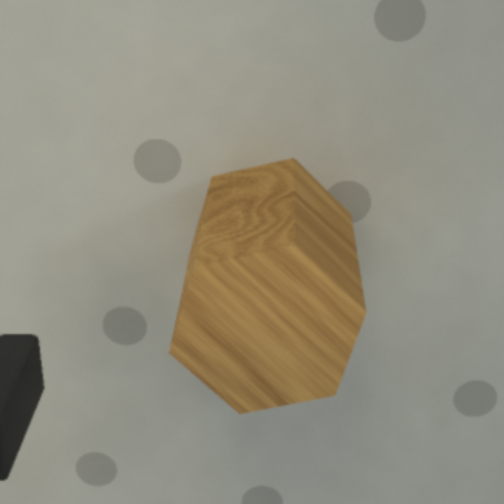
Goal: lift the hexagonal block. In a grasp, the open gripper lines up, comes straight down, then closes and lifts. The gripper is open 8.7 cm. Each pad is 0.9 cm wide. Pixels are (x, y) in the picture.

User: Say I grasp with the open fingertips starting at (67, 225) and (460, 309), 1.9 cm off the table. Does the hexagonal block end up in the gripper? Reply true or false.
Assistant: true
